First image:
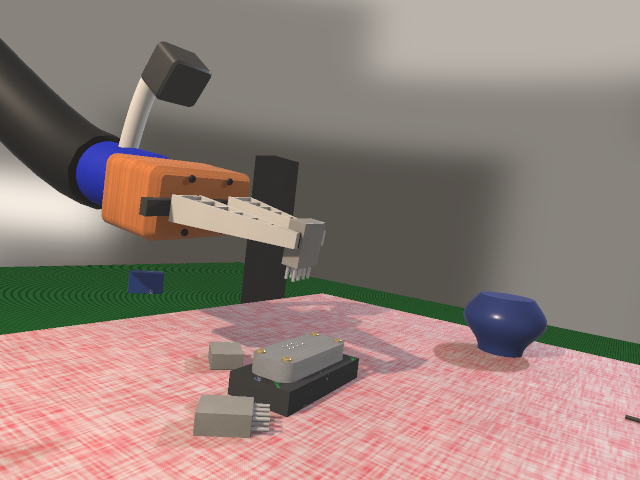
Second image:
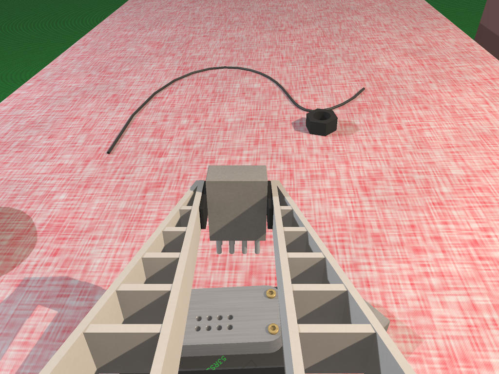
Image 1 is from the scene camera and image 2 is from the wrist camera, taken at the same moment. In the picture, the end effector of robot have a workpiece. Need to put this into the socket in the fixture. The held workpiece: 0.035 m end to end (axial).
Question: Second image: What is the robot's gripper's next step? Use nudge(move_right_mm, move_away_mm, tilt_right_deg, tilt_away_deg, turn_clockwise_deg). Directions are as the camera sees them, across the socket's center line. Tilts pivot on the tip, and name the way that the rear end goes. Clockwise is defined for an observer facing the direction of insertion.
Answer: nudge(-16.8, -3.1, -6, -7, 0)
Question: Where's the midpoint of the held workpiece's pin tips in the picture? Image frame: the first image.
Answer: [296, 278]
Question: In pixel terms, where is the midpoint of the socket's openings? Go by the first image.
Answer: [294, 345]
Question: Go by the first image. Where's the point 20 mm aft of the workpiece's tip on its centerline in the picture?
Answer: [303, 246]
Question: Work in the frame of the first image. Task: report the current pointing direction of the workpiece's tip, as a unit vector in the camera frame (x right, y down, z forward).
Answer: [-0.20, 0.96, 0.19]
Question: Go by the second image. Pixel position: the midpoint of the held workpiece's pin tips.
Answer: [238, 248]
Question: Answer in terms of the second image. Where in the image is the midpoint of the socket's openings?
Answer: [214, 322]
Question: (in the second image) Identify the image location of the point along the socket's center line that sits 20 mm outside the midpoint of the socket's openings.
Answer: [208, 299]
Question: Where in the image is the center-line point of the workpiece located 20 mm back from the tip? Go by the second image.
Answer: [237, 207]
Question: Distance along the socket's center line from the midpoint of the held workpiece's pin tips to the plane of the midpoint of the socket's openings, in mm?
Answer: 46 mm
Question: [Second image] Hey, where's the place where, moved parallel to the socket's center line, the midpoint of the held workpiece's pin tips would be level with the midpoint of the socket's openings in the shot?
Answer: [247, 308]
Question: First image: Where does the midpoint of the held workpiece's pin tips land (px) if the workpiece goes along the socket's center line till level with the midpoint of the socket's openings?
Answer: [288, 353]
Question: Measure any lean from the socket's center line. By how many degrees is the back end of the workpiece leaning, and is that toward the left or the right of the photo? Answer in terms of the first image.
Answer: 5°, toward the right.
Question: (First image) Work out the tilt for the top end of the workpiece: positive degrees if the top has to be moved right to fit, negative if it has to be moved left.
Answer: -5°
